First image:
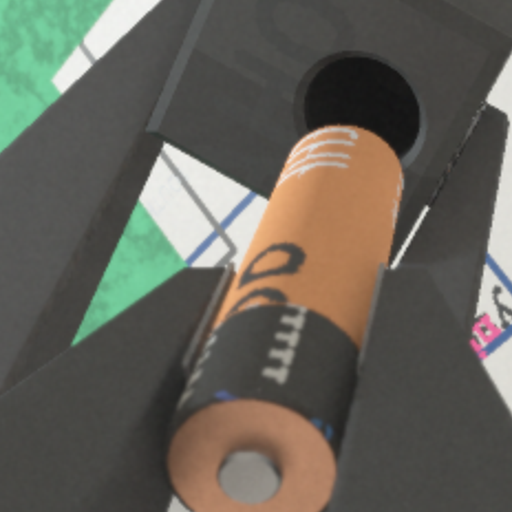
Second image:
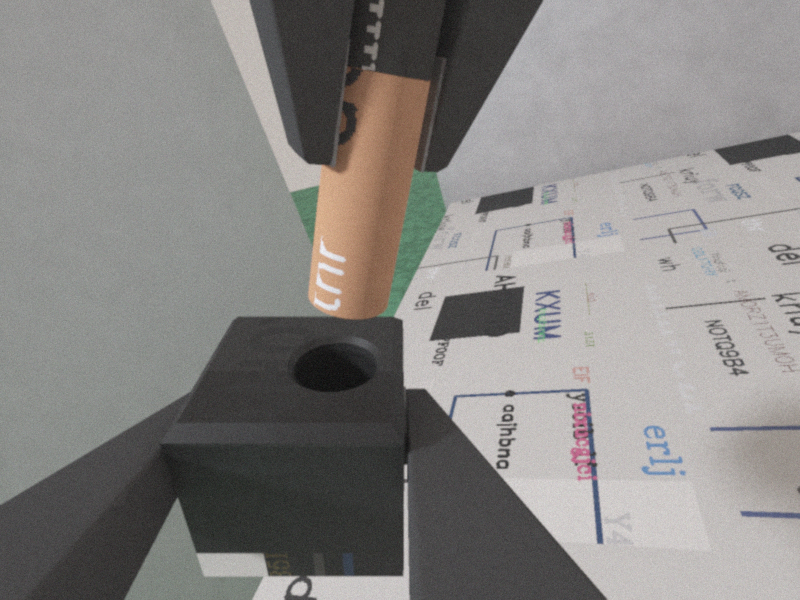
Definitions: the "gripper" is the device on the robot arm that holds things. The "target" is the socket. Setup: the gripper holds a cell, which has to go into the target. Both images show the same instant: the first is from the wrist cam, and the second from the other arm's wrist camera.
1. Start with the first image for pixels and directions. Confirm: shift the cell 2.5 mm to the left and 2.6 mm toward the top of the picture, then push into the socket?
No. Swing the cell's back end 9° to the left and 4° toward the top of the picture, pivoting on its leading end. Then make that move, and guide it straight in.
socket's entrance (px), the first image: [359, 117]
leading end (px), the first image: [344, 177]
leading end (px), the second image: [348, 300]
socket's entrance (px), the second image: [335, 361]
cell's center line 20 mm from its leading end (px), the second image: [364, 192]
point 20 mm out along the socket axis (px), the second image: [328, 269]
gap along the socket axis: 14.4 mm
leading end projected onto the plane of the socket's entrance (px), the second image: [352, 364]
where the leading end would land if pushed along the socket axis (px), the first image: [377, 136]
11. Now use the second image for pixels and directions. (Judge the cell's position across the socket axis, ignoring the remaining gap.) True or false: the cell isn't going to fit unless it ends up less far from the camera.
False
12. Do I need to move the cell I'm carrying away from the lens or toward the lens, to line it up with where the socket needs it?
I need to move it away from the lens.
